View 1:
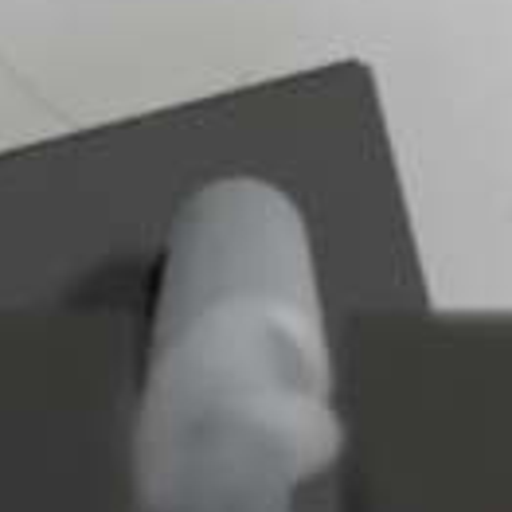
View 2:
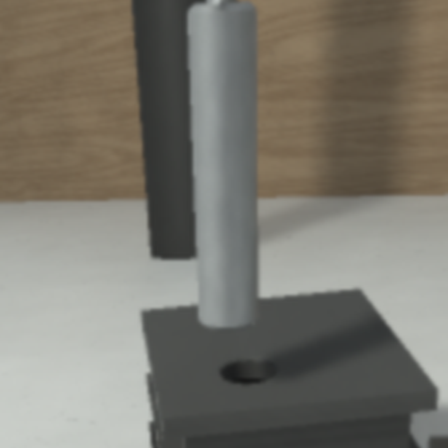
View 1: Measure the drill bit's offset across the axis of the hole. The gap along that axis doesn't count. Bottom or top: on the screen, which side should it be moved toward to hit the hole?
bottom
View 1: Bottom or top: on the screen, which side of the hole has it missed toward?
top
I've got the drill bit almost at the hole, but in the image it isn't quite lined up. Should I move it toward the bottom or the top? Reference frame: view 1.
bottom
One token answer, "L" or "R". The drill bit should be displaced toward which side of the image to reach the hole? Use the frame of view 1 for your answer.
L
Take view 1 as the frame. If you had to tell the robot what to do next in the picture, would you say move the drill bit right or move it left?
I'd say move it left.
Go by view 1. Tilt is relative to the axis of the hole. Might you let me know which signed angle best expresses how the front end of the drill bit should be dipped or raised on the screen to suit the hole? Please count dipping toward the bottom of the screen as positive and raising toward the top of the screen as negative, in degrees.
+4.6°
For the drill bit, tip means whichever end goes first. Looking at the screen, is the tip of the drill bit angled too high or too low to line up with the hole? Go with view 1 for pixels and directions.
Too high
